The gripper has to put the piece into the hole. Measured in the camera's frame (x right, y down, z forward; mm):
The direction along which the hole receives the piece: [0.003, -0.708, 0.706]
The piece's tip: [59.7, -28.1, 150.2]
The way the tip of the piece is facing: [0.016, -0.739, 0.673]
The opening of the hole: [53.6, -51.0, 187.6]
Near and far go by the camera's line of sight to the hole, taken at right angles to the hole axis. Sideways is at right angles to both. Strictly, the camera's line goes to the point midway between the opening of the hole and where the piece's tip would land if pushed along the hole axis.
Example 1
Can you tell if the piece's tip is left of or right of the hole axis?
Right
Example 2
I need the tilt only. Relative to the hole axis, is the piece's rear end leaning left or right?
Left
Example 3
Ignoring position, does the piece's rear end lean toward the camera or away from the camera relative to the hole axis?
Away
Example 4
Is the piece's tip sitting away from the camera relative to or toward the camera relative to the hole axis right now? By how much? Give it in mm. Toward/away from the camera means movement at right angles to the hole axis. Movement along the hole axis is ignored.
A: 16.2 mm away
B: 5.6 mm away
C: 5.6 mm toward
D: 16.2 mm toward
C
